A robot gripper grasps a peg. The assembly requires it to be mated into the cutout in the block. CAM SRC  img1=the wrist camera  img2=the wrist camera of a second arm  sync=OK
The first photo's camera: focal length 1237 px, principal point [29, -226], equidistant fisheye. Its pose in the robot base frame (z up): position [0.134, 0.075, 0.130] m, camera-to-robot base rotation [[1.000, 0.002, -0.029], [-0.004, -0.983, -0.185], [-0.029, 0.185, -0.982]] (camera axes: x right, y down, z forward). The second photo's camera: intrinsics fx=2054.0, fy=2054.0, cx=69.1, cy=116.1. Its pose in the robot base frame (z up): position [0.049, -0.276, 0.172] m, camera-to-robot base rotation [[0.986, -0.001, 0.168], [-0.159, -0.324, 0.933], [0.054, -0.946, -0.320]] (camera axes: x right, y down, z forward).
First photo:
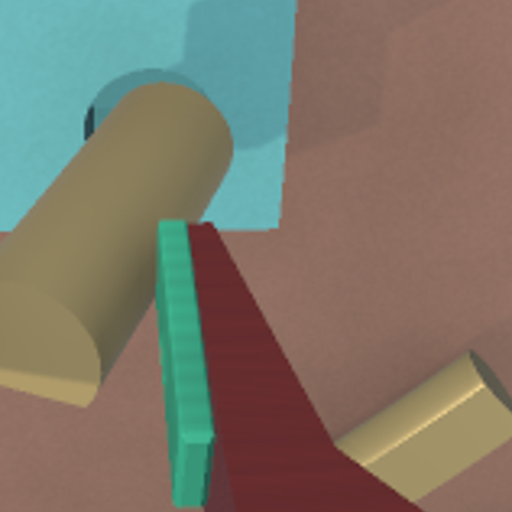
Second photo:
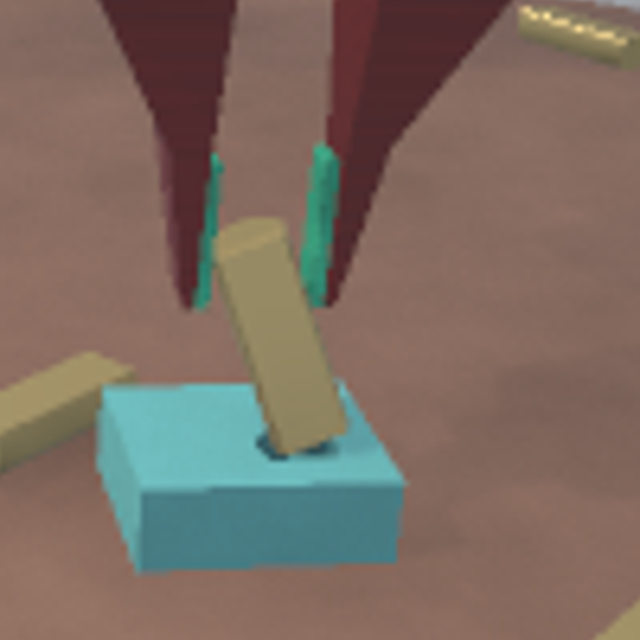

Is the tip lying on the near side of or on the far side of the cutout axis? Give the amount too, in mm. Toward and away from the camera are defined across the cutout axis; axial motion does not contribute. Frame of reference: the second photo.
0 mm

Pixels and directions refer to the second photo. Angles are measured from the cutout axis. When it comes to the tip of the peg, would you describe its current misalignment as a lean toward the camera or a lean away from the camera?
Away

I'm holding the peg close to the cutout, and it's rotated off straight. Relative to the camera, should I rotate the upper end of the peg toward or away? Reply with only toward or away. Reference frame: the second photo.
away

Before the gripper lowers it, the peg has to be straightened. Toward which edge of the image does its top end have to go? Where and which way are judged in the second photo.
Right

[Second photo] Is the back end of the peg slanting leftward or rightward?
It slants leftward.

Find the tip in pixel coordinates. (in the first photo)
[170, 141]

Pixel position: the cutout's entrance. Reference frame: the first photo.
[150, 128]

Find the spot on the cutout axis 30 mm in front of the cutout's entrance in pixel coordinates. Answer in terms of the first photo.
[172, 292]

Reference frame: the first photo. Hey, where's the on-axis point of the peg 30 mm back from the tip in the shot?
[57, 302]

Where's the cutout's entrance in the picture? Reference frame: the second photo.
[297, 447]

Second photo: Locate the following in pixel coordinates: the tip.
[310, 432]

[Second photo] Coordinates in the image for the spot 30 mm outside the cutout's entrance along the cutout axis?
[314, 279]

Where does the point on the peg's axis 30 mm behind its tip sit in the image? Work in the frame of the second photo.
[258, 279]

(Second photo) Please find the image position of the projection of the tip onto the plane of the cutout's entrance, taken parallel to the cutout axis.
[308, 447]

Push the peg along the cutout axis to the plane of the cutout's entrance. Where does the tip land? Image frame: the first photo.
[168, 130]

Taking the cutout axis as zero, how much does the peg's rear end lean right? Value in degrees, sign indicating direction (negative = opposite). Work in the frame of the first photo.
-22

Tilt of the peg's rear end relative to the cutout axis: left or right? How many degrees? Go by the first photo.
Left, 22°
